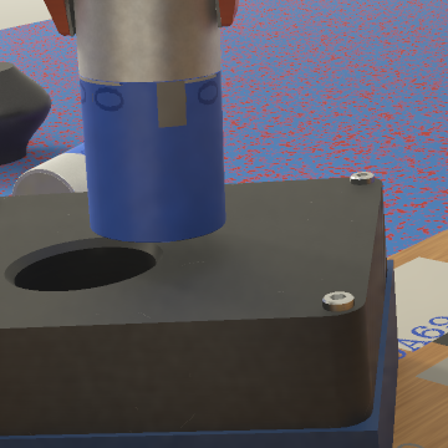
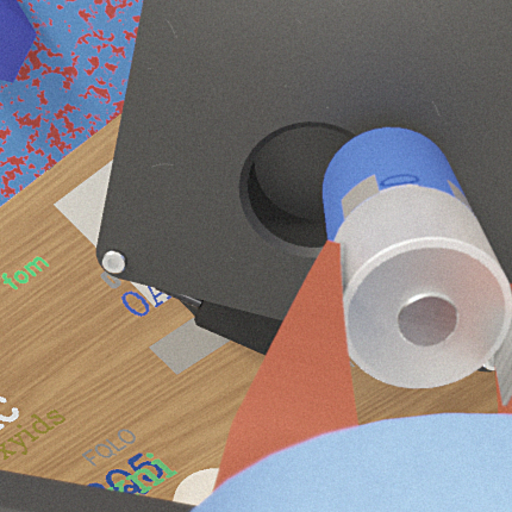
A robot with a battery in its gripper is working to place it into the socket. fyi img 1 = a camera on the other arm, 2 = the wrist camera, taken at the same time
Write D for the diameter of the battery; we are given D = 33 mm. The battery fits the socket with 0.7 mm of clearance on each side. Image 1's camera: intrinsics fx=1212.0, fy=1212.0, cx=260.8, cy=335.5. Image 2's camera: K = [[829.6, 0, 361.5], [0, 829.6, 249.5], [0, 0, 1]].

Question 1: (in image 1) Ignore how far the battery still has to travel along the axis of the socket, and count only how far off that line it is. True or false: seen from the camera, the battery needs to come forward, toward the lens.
True
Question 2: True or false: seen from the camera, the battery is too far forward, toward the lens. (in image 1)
False
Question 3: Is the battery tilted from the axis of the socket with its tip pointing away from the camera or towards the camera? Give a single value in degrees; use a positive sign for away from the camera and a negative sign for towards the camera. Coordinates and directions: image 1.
-1
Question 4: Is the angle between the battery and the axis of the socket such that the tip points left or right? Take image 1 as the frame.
left
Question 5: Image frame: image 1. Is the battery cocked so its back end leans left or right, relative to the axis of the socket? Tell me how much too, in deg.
right, 4°
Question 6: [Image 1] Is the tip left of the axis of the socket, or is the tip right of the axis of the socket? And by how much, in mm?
right, 19.0 mm
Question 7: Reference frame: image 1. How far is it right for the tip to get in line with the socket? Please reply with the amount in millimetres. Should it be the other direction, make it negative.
-19.0
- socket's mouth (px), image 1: (84, 262)
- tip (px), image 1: (158, 223)
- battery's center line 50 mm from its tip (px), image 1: (147, 13)
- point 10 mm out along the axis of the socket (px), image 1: (77, 223)
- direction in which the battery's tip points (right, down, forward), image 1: [0.02, 0.93, 0.37]
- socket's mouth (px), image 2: (313, 192)
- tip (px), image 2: (388, 189)
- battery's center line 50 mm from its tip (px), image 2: (417, 288)
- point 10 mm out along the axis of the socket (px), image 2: (311, 208)
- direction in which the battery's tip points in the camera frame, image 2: [-0.09, -0.46, 0.89]
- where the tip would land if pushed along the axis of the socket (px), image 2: (387, 180)
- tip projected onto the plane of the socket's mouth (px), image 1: (161, 247)
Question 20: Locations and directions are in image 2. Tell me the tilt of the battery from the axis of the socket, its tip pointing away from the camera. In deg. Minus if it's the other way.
0
